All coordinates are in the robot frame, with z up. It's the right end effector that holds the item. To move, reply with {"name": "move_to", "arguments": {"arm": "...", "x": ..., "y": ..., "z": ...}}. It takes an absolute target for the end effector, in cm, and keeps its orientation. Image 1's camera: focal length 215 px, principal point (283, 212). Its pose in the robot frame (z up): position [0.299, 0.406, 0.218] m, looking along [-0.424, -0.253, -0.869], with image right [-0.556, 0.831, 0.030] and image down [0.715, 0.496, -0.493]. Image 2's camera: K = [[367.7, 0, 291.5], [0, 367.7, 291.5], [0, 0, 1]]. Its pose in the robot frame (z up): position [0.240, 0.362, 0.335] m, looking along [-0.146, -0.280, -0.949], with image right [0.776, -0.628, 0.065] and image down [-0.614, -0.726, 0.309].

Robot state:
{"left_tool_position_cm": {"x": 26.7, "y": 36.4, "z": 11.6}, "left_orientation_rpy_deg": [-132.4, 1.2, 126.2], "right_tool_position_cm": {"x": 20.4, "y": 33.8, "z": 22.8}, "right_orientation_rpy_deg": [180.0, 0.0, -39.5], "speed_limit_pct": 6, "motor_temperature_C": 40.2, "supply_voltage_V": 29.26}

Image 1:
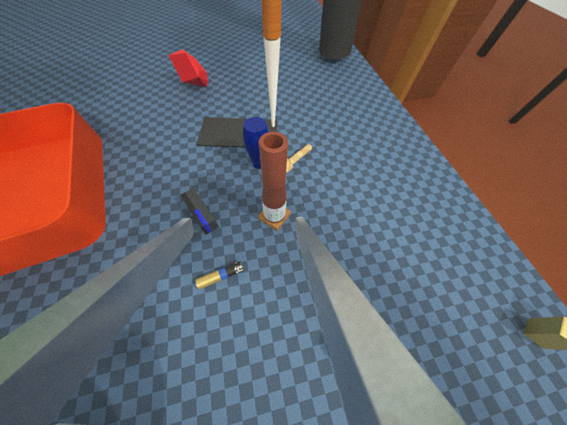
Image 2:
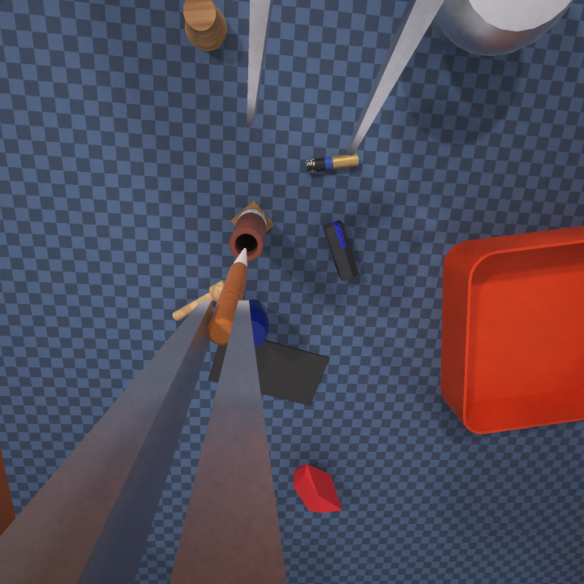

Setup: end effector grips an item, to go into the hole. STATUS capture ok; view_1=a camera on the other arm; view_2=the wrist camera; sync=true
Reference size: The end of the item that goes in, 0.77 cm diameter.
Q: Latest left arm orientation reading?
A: [-132.4, 1.2, 126.2]
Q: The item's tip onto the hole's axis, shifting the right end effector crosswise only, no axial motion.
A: {"name": "move_to", "arguments": {"arm": "right", "x": 20.4, "y": 33.8, "z": 22.8}}
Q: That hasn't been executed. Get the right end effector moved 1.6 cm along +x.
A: {"name": "move_to", "arguments": {"arm": "right", "x": 22.0, "y": 33.8, "z": 22.8}}
